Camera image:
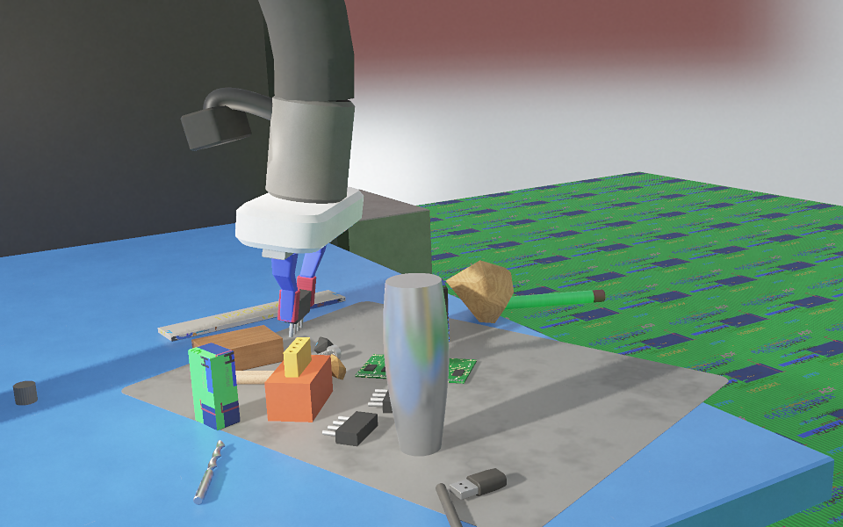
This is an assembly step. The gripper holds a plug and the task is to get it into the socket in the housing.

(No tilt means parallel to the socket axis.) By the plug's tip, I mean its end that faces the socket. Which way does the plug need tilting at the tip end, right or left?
Right
